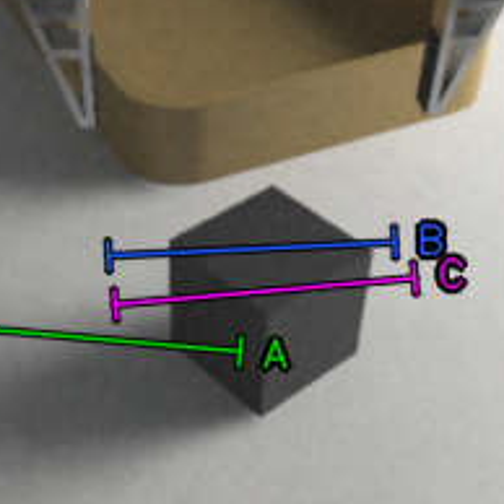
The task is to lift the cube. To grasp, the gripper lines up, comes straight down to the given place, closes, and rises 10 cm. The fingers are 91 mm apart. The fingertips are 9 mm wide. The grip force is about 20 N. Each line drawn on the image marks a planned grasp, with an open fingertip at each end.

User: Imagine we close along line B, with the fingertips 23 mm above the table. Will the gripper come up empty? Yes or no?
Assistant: Yes
